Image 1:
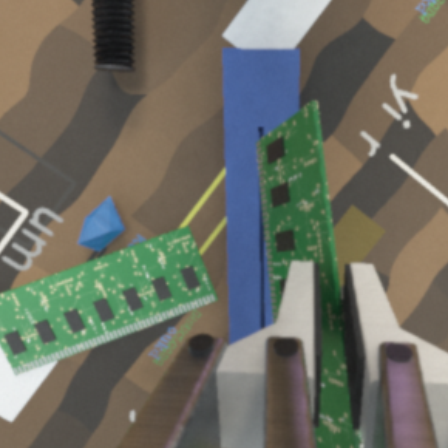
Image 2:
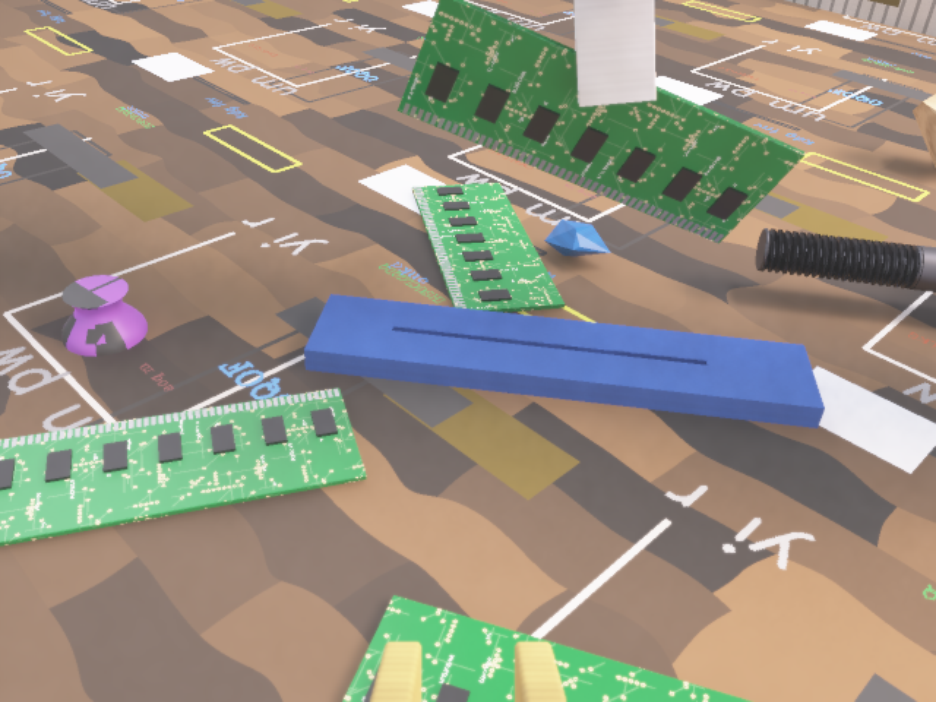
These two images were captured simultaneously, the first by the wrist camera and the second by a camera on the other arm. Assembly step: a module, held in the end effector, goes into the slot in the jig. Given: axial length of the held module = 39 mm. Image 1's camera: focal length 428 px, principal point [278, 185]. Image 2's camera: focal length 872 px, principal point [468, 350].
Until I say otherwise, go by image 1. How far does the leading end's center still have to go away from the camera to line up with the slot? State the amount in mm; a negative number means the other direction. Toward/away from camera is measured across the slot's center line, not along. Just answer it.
-0.9
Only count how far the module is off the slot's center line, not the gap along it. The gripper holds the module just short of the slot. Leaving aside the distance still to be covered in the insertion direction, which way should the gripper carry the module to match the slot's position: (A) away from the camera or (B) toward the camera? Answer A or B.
B
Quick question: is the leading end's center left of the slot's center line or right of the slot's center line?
left
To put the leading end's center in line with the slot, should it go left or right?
right
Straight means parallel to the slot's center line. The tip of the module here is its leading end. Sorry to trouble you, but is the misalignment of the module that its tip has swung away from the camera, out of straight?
Yes
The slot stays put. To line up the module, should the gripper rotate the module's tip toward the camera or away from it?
Rotate the tip 16° toward the camera.
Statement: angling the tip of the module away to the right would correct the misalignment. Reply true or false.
true
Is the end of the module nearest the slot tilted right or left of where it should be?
left
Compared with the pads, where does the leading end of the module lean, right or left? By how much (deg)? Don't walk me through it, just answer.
left, 29 degrees
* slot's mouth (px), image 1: [262, 237]
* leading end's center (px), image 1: [271, 289]
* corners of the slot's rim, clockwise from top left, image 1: [258, 131], [263, 131], [265, 334], [260, 335]
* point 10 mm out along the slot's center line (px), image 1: [263, 243]
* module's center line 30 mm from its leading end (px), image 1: [319, 290]
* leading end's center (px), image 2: [563, 178]
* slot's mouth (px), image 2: [547, 345]
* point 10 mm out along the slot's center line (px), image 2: [550, 318]
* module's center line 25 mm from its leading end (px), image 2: [604, 116]
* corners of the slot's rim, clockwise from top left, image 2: [399, 326], [700, 359], [700, 363], [397, 330]
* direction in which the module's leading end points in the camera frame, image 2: [-0.33, 0.48, 0.81]
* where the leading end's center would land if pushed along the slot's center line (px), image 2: [544, 342]
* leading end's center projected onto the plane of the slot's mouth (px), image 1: [259, 239]
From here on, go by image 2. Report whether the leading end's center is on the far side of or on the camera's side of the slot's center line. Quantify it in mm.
far side, 1.0 mm
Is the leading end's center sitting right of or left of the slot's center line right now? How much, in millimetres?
left, 1.2 mm
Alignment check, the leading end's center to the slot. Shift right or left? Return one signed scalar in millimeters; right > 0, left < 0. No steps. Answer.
1.2
